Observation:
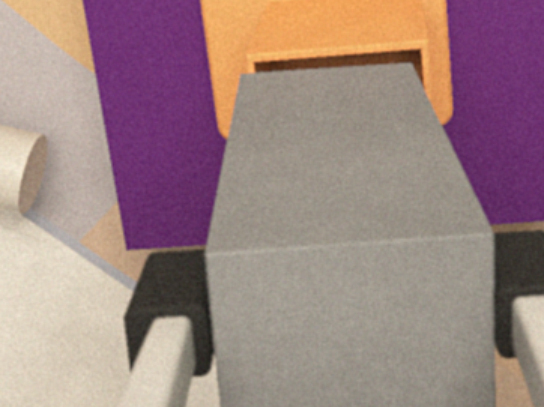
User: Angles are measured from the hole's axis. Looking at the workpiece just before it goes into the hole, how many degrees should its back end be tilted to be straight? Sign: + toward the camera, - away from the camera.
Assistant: -3°
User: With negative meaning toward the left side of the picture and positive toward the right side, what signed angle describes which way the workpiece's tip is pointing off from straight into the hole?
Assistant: -4°
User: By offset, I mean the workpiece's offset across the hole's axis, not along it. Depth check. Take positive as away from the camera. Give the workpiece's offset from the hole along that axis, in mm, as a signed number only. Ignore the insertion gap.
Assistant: -1.4
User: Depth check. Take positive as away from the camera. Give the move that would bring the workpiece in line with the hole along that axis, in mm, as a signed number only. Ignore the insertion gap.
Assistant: +1.4
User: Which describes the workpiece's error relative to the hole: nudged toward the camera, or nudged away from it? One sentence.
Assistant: It's nudged toward the camera.
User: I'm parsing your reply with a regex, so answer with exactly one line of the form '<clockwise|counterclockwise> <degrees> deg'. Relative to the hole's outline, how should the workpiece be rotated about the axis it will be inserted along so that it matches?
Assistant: counterclockwise 2 deg
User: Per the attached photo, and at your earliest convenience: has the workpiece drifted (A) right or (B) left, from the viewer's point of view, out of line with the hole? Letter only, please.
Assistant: B
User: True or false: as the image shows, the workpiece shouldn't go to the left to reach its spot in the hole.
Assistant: True
